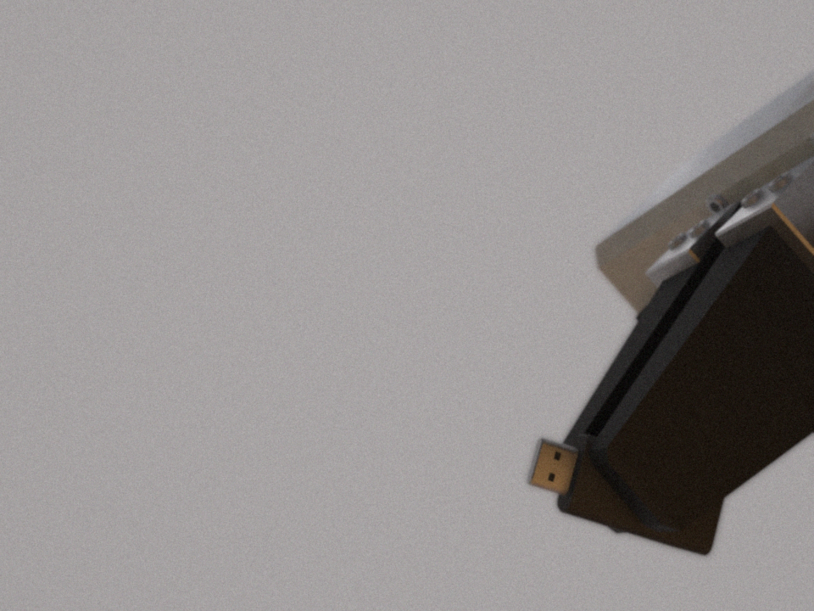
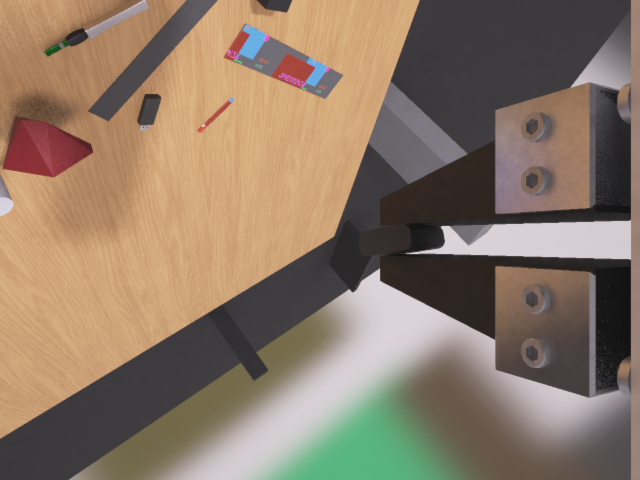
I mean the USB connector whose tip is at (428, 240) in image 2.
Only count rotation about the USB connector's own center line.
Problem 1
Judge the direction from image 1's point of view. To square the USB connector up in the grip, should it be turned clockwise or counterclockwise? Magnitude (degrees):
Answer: Counterclockwise, 9.2 degrees

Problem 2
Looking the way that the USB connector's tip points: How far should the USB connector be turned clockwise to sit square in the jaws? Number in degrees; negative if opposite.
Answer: 9.2
